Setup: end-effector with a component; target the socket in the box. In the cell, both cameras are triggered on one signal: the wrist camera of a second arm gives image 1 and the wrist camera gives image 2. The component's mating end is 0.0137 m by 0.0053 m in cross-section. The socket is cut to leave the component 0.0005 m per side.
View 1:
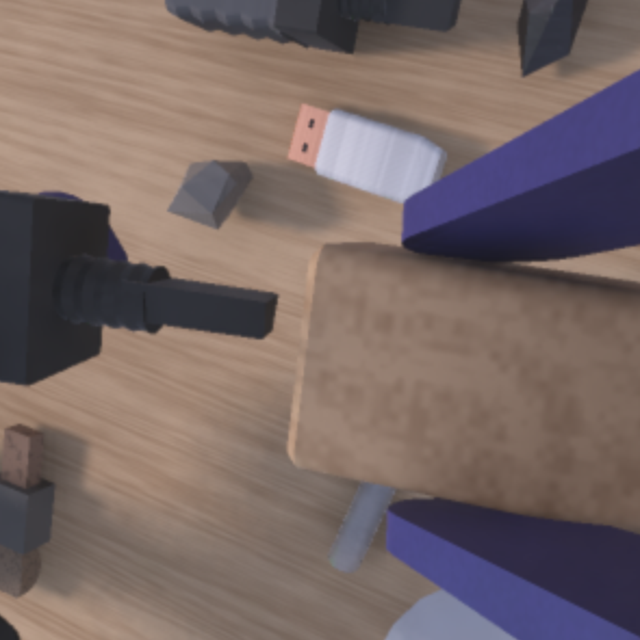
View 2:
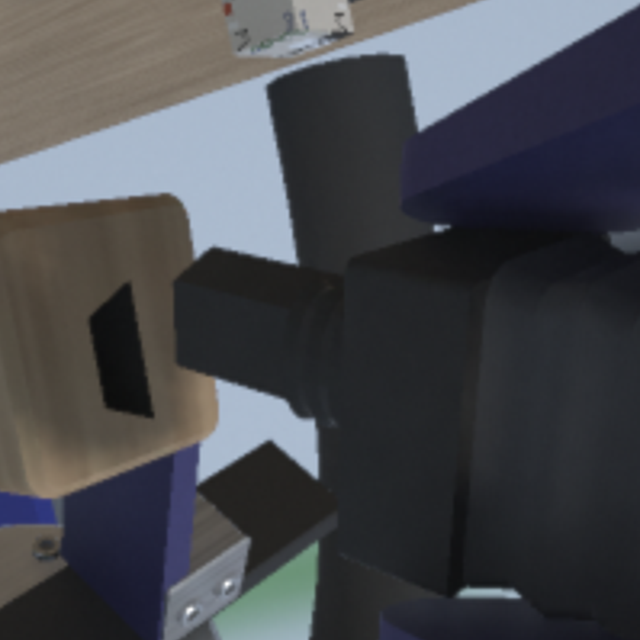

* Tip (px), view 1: x=270, y=316
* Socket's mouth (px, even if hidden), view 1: x=323, y=350
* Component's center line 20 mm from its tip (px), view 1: x=126, y=295
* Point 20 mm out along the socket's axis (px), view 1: x=183, y=325
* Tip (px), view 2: x=192, y=317
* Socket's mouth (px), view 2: x=119, y=357
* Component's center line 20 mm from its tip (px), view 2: x=351, y=361
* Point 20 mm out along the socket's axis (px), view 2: x=260, y=361
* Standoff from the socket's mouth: 9.0 mm
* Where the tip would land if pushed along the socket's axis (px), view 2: x=132, y=317
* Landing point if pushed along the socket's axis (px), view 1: x=332, y=327
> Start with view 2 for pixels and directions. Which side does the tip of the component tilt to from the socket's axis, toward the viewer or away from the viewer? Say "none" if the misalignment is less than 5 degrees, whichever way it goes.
none
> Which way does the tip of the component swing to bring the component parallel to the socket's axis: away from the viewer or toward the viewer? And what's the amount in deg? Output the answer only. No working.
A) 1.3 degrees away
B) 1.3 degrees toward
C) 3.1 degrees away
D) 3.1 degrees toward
C
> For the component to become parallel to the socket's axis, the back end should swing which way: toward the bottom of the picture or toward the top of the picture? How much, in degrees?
11.5 degrees up
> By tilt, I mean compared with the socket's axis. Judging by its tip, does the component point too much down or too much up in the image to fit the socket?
up
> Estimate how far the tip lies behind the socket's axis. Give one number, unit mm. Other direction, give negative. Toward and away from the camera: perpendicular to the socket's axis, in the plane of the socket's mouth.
1.8
